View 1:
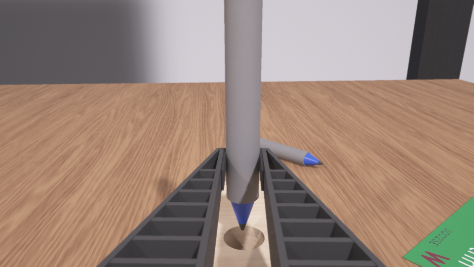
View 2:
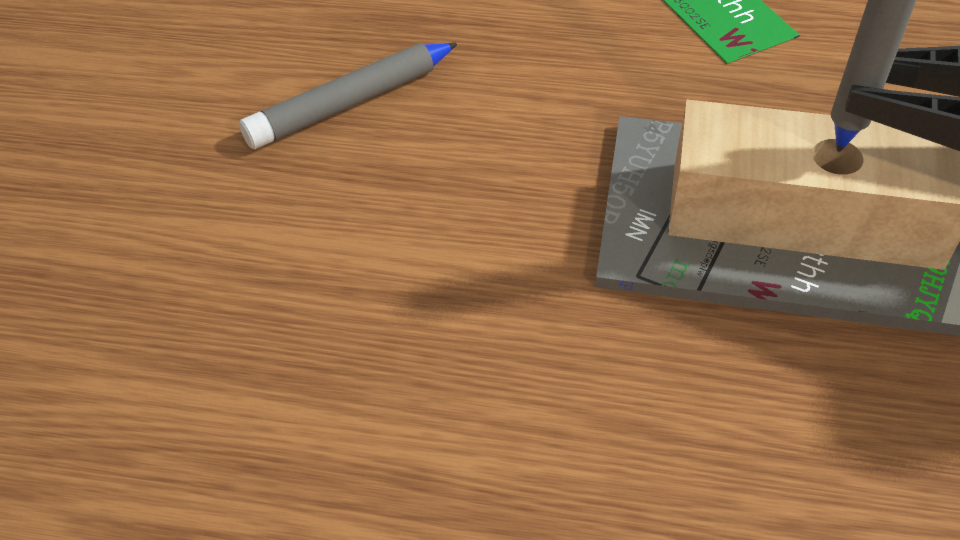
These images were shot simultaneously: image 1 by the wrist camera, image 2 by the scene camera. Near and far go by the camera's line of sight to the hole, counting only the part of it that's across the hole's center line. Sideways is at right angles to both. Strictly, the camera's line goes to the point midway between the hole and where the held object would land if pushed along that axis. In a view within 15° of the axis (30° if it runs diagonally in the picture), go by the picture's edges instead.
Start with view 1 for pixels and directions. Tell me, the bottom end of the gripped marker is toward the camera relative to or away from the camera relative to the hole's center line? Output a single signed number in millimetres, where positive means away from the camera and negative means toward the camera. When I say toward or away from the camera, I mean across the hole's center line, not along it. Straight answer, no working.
0.5

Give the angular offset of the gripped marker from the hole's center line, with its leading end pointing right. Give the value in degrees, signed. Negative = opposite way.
0.1

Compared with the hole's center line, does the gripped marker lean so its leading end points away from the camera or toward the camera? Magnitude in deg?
0.0°
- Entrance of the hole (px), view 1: (244, 237)
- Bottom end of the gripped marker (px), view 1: (242, 229)
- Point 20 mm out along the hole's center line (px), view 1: (244, 197)
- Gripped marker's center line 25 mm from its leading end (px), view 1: (242, 178)
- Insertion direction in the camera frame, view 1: [0.00, 0.95, 0.32]
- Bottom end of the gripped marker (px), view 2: (838, 150)
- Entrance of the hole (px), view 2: (837, 156)
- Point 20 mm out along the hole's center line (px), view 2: (851, 116)
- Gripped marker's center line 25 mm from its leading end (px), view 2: (856, 99)
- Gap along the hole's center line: 3.7 mm
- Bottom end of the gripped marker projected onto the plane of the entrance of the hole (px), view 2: (836, 157)
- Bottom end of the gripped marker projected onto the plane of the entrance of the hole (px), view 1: (242, 236)
